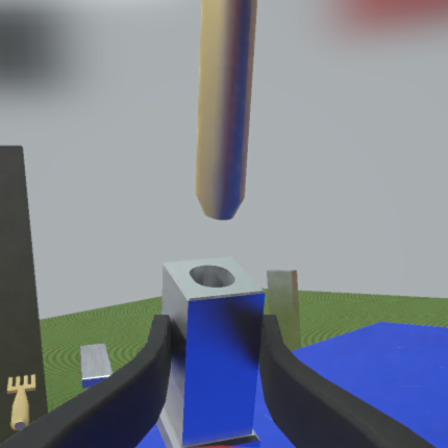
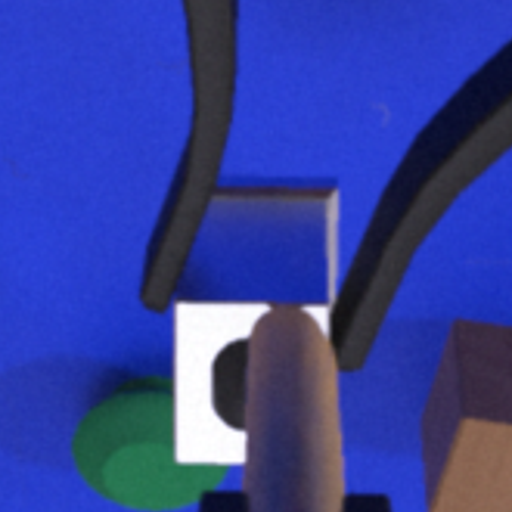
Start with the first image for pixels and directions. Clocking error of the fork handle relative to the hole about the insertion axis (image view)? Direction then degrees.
CCW 25.8 deg
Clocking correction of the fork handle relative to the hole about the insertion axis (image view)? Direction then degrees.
CW 25.8 deg
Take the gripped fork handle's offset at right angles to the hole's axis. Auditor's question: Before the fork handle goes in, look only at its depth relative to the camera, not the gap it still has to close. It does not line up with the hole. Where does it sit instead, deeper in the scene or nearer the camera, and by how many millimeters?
Nearer the camera, 13.8 mm
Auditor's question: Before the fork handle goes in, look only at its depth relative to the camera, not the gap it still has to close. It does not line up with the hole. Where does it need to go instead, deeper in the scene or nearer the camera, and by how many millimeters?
Deeper in the scene, 13.8 mm
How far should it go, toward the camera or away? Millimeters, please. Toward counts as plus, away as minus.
-13.8 mm
